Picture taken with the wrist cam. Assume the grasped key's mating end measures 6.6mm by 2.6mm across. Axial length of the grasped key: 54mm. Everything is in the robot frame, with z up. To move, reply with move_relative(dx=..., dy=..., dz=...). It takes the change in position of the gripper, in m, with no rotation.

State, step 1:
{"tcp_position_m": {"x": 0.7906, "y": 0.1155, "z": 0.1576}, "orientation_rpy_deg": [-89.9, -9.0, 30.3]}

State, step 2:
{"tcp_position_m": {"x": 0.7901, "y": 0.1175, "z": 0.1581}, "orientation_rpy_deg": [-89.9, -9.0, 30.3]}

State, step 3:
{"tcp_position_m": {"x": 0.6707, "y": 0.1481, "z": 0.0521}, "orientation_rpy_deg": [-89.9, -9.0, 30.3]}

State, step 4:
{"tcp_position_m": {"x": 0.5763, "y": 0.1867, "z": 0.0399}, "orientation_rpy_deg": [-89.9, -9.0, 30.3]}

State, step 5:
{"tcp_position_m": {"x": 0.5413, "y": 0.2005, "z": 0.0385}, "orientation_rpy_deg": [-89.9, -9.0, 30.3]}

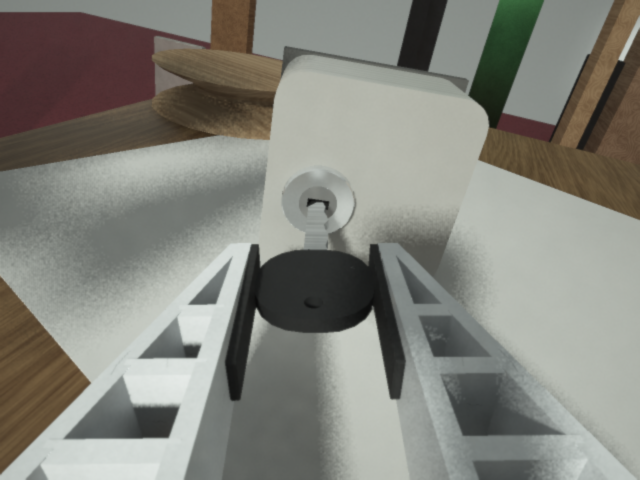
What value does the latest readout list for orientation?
[-89.9, -9.0, 30.3]
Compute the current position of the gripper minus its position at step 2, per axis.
{"x": -0.2488, "y": 0.0830, "z": -0.1196}
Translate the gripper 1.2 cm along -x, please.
move_relative(dx=-0.0120, dy=0.0000, dz=0.0000)
